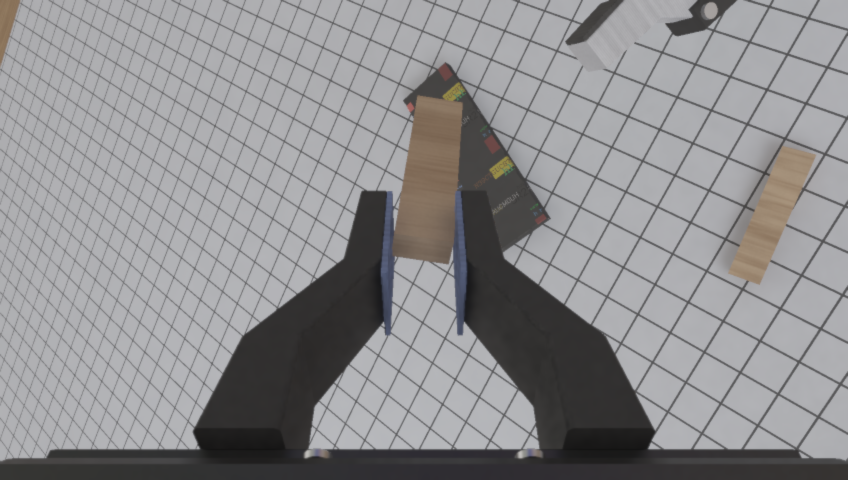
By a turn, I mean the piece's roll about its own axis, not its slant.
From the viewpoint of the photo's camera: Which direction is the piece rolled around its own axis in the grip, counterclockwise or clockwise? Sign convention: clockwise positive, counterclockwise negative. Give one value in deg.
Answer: 8

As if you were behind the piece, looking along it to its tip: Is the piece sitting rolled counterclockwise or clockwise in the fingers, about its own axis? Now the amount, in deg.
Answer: clockwise, 8 deg
